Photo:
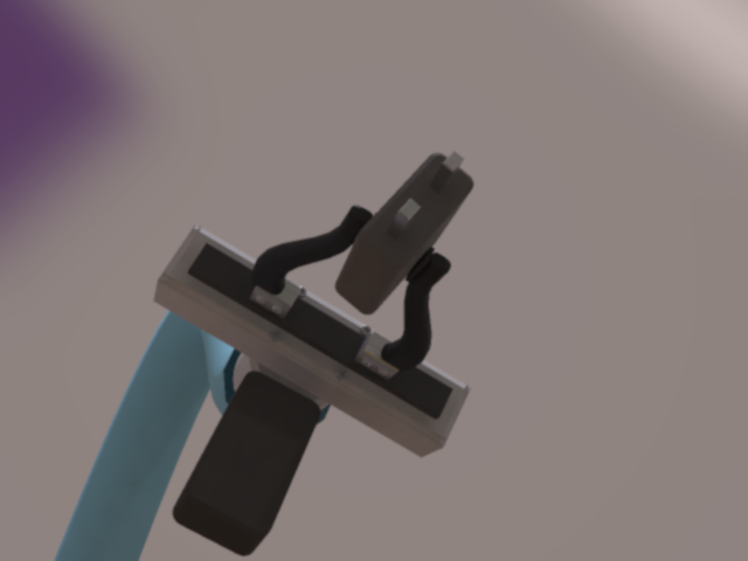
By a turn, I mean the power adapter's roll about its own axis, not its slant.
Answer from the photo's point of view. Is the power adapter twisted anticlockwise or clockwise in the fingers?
clockwise
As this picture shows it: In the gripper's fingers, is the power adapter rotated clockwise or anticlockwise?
clockwise
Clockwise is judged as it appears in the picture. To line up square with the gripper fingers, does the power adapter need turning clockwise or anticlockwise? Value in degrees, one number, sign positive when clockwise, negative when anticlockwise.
-12
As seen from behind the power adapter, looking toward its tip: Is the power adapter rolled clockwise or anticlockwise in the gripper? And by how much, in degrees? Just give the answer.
anticlockwise, 12°
